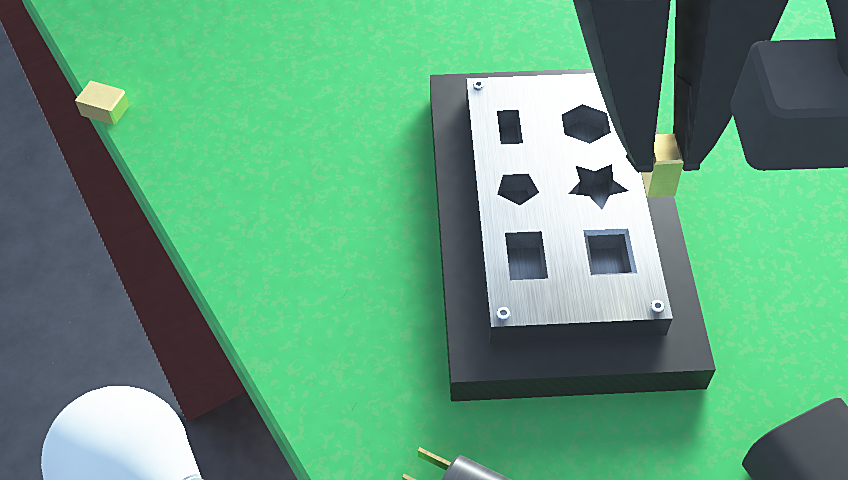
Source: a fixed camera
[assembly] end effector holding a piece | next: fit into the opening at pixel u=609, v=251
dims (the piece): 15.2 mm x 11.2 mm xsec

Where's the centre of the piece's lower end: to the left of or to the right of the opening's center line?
Right
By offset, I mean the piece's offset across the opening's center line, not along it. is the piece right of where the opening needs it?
yes
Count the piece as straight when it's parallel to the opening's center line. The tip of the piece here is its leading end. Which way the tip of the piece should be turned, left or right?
It should be turned to the left.
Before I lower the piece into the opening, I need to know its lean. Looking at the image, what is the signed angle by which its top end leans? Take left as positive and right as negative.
1.9°
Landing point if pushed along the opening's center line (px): [640, 244]
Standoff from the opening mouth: 4.23 cm
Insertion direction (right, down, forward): [0.01, 0.58, 0.82]
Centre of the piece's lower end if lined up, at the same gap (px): [624, 190]
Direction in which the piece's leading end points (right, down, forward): [0.03, 0.60, 0.80]
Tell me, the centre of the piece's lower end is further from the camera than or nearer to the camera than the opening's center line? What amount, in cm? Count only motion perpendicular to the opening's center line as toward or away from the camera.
0.77 cm further
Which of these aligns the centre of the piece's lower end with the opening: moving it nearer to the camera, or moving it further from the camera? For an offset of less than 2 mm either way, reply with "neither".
Nearer
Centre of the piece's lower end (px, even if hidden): [657, 183]
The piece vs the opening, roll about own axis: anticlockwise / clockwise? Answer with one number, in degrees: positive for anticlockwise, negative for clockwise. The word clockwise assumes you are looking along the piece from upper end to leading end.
0.0
